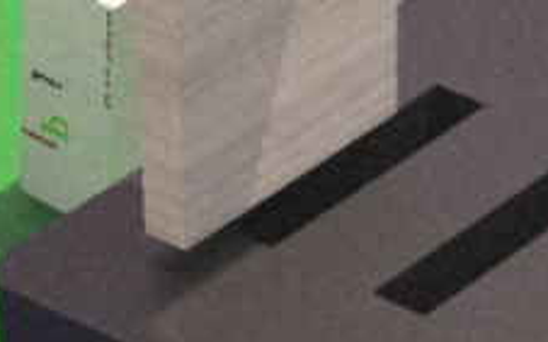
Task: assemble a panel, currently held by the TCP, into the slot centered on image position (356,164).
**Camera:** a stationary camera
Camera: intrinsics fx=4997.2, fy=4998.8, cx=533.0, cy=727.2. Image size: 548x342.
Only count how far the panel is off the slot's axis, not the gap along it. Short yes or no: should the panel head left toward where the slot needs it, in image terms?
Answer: No
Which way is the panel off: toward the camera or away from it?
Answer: Toward the camera, 5 mm.
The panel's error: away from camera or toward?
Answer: Toward the camera.
